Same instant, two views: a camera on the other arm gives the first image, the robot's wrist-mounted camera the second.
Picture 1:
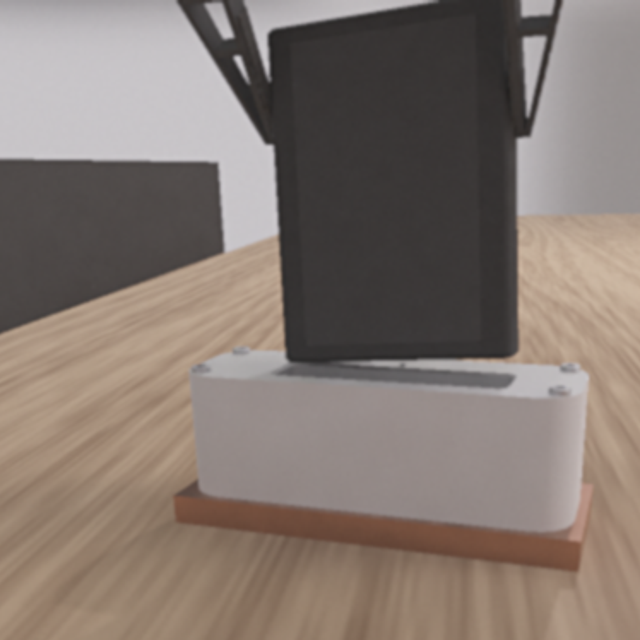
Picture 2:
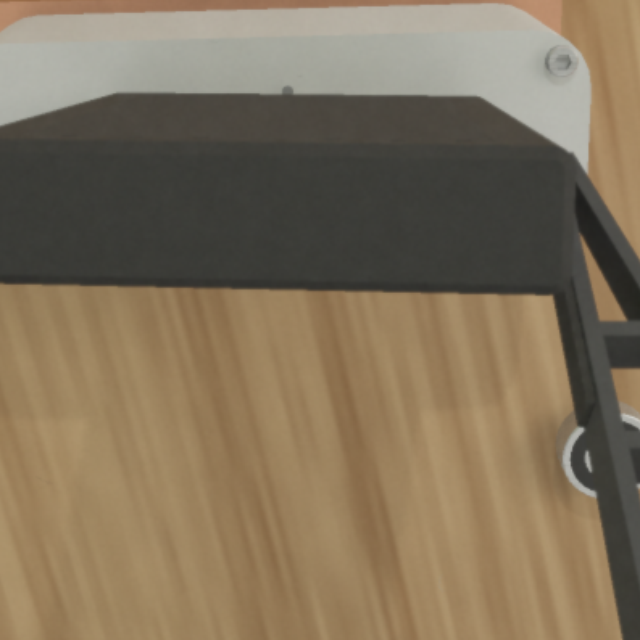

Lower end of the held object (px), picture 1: [399, 359]
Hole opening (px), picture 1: [391, 374]
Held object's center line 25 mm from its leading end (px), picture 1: [396, 270]
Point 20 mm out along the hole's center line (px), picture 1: [390, 303]
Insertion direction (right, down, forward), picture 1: [0.02, 0.94, 0.33]
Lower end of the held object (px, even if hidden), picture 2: [295, 137]
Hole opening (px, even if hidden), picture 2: [289, 156]
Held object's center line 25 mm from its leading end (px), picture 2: [287, 152]
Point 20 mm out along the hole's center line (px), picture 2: [291, 187]
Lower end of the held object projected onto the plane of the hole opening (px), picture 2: [295, 133]
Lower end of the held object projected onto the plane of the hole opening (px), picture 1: [399, 371]
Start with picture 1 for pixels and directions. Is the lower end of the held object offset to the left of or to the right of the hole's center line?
Right
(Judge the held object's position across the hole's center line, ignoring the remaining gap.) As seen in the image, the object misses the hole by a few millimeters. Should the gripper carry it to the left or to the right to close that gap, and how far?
To the left, 2 mm
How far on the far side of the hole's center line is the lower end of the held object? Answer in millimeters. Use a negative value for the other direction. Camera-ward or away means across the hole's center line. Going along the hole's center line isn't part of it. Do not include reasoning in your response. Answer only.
4
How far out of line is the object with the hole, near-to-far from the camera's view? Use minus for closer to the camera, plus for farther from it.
+4 mm
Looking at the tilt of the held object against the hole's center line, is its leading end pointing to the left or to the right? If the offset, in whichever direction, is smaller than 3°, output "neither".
neither
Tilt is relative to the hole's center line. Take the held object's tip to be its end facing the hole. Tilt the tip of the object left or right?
Left
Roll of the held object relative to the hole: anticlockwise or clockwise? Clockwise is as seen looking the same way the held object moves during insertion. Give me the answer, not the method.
Clockwise
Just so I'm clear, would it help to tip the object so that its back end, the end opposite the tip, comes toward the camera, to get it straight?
Yes
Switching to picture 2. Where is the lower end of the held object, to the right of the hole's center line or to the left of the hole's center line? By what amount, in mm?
1 mm right
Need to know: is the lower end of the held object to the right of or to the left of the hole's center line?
Right
